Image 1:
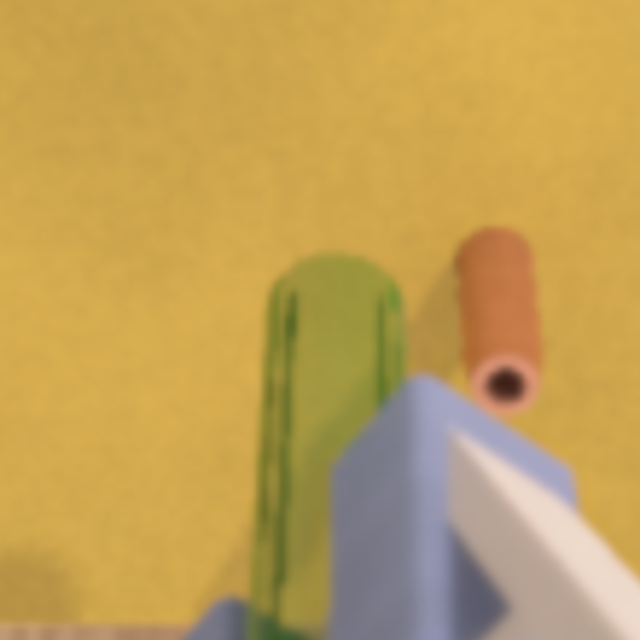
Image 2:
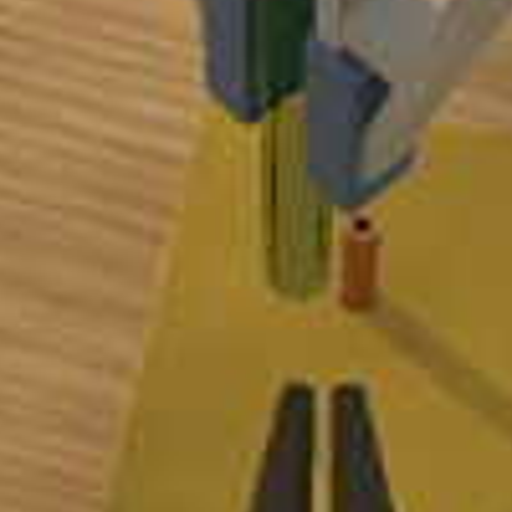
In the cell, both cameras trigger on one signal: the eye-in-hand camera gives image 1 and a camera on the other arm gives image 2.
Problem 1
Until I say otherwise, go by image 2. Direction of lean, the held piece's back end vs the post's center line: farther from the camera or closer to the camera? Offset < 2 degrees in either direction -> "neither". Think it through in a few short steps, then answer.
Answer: Leading end at [296, 273]
30 mm back along its center line: [298, 94]
If it were straight, that would be at [298, 94]
The difference has a component of 0.0 px closer to the camera
At about 8.89 px/mm, that's 0.0 / 8.89 = 0.0 mm
Its back end leans asin(0.0 / 30) = 0° that way
So: neither

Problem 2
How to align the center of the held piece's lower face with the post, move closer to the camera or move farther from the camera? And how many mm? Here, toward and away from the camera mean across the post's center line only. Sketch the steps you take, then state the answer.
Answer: Image 2: leading end at [296, 273], post at [361, 225]
Image 1: leading end at [335, 312], post at [505, 386]
Let g be the gap along the axis, d the offset away from image 2's camera, and s the offset to the right in image 2
s ≈ -6.7 mm
In image 2 it looks -5.3 mm out along the axis: 0.56 g + 0.83 d + 0.02 s = -5.3
In image 1 it looks -8.1 mm across the axis (right is positive): 1.0 d + 0.03 s = -8.1
Solving: g = 2.5 mm, d = -7.9 mm
So: 7.9 mm farther
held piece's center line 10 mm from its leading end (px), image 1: [334, 410]
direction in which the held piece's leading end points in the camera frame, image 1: [0.00, -0.53, 0.85]
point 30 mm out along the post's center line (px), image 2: [372, 45]
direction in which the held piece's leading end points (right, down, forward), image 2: [-0.01, 0.48, 0.88]
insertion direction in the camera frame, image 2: [-0.01, 0.48, 0.88]
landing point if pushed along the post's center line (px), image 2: [296, 286]
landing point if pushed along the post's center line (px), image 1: [335, 290]
